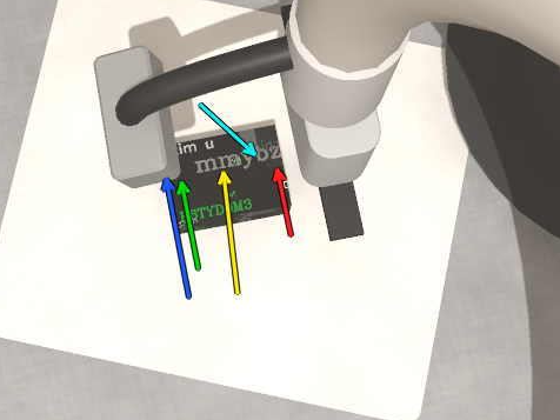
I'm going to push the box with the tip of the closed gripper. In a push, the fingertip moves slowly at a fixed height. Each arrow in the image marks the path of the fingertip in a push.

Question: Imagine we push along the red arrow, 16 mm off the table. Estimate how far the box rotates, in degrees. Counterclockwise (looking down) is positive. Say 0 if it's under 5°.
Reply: 33
